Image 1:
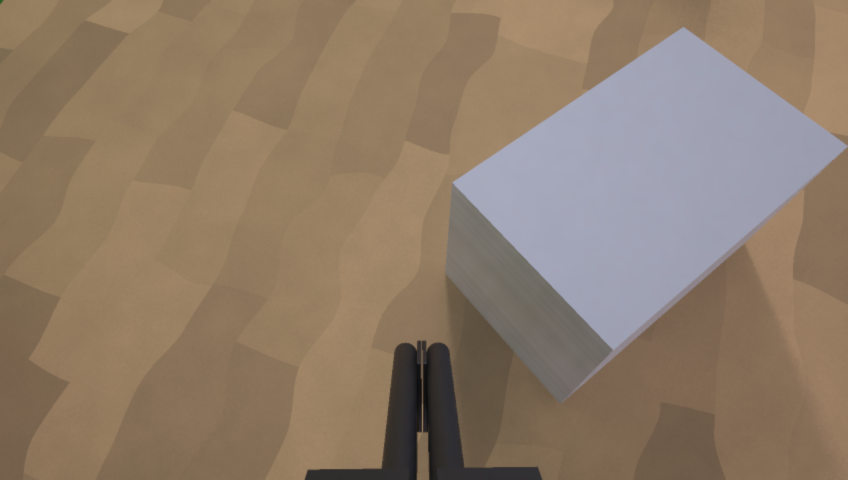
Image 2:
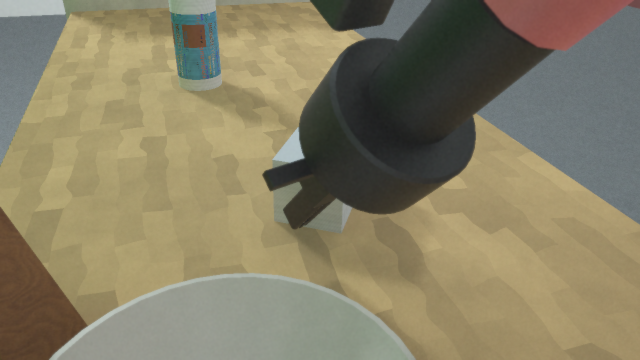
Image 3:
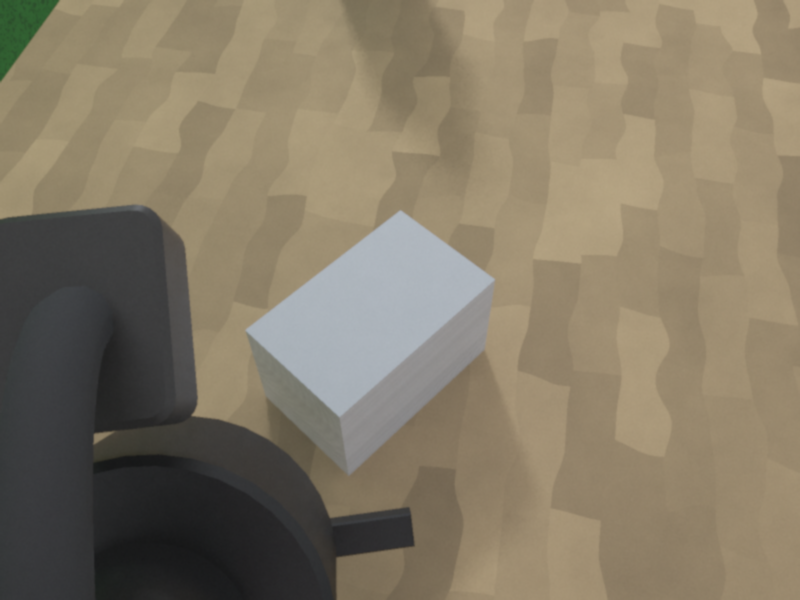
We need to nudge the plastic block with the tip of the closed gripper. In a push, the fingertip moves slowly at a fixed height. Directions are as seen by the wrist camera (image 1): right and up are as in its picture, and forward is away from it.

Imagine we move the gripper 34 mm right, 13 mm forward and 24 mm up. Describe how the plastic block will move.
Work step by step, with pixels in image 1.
The push goes from [422, 372] to [542, 277].
In image 1, it goes mostly right.
The center of mass is at [621, 217]. Projected to the push's height, it's at [624, 211].
The push's line passes through the center of mass.
Pushing right, through the center of mass, slides it with almost no turn.
Answer: It slides along with almost no turn.

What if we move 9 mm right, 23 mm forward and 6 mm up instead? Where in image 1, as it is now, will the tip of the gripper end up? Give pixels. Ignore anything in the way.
[453, 335]

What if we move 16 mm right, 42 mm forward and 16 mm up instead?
[471, 297]

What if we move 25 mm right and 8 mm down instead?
[518, 404]

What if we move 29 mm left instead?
[311, 371]
